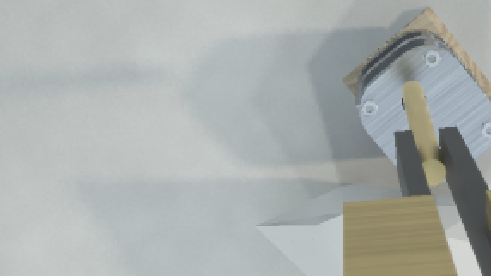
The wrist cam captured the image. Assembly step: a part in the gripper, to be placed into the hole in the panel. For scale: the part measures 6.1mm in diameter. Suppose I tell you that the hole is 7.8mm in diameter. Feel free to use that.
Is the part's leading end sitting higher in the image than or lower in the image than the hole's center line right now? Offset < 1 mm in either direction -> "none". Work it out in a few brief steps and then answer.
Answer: Tip at (412, 90), hole at (414, 101)
Gap along the axis ≈ 10.8 mm
Pushed straight in, it lands at (409, 82)
Its miss has a component of 19.0 px up in the image
Scale that way ≈ 3.2 px/mm
Offset = 19.0 / 3.2 = 5.9 mm
Answer: higher
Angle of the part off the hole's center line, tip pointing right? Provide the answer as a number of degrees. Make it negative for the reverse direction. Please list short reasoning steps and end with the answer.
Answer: Tip at (412, 90)
50 mm back along its center line: (425, 144)
If it were straight, that would be at (428, 140)
The difference has a component of 3.5 px left
At about 4.23 px/mm, that's 3.5 / 4.23 = 0.8 mm
Its back end leans asin(0.8 / 50) = 1° that way, so its tip points right
Answer: +1
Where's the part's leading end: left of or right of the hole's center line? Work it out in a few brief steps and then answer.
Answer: Tip at (412, 90), hole at (414, 101)
Gap along the axis ≈ 10.8 mm
Pushed straight in, it lands at (409, 82)
Its miss has a component of 5.1 px left
Scale that way ≈ 3.28 px/mm
Offset = 5.1 / 3.28 = 1.6 mm
Answer: left
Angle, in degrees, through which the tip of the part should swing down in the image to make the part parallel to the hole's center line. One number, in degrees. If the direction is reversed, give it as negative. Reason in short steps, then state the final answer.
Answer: Tip at (412, 90)
50 mm back along its center line: (425, 144)
If it were straight, that would be at (428, 140)
The difference has a component of 4.1 px down in the image
At about 4.03 px/mm, that's 4.1 / 4.03 = 1.0 mm
Its back end leans asin(1.0 / 50) = 1° that way, so its tip points up in the image
Answer: +1
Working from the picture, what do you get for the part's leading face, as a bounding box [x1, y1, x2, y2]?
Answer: [401, 80, 422, 100]
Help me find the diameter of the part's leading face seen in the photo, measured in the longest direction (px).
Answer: 21 px
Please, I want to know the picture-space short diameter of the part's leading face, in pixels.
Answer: 20 px
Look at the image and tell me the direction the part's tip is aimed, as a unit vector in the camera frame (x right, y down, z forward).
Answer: [0.02, -0.35, 0.94]
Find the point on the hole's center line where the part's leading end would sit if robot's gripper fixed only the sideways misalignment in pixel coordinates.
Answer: (417, 110)
